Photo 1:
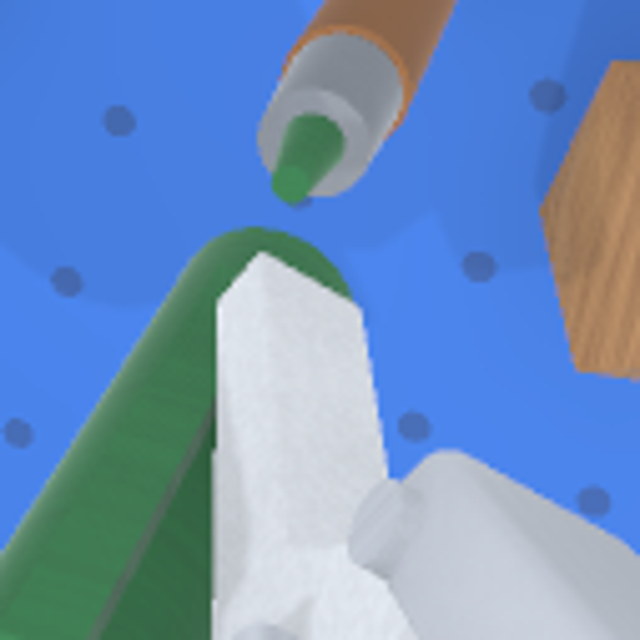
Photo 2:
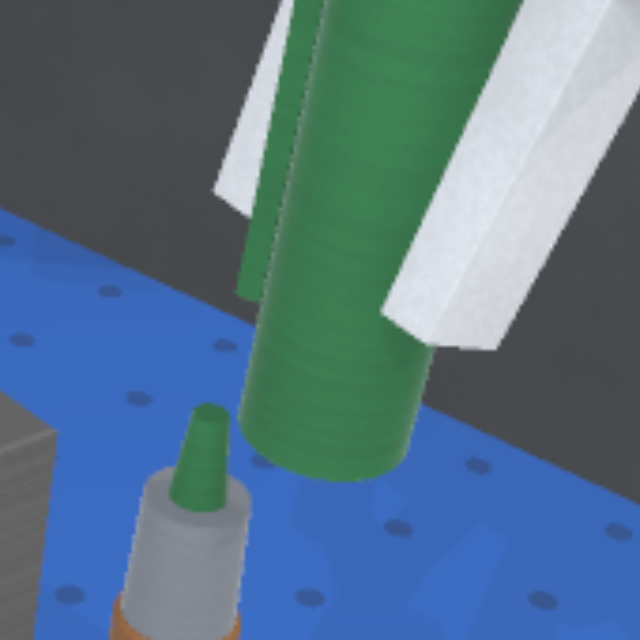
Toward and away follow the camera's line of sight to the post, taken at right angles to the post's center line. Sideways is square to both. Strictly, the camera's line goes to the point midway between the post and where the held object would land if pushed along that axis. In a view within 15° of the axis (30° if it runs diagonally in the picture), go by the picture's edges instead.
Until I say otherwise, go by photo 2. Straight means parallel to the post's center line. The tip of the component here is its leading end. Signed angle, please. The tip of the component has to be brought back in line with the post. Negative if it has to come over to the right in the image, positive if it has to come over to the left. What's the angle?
-2°
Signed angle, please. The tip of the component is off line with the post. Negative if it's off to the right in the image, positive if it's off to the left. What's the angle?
2°
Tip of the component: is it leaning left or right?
Left.
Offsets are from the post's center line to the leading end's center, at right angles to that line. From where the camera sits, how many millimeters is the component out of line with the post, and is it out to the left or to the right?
10.5 mm, to the right
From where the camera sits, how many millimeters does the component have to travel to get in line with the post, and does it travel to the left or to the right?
10.5 mm, to the left
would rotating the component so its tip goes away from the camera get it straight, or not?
no
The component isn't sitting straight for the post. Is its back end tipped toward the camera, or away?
Toward
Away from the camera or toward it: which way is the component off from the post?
toward
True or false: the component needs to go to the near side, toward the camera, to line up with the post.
False
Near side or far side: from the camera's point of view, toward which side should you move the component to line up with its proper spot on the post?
Far side
